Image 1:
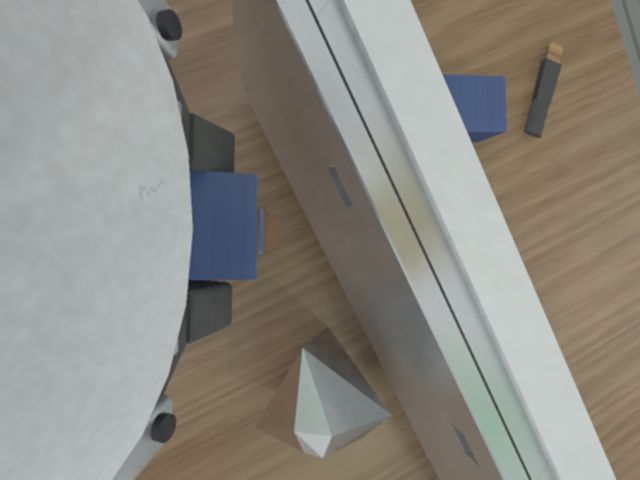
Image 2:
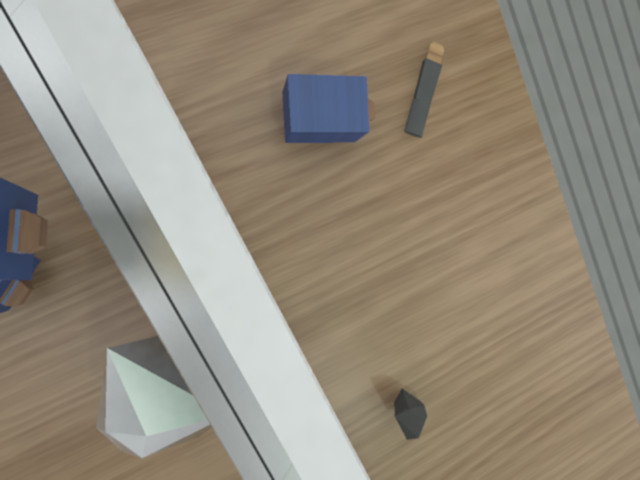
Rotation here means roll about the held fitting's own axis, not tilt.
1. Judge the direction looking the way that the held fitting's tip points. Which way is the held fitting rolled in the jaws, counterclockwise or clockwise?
Counterclockwise
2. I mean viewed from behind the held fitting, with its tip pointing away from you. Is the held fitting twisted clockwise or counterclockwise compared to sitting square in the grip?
Counterclockwise
